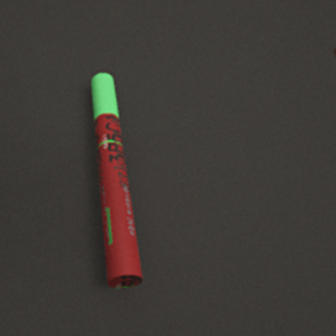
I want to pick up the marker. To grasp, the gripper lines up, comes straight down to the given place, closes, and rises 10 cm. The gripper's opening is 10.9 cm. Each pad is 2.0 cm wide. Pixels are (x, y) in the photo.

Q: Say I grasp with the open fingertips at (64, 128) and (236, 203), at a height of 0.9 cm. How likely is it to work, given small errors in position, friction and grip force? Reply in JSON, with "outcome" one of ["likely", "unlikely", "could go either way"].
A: {"outcome": "could go either way"}
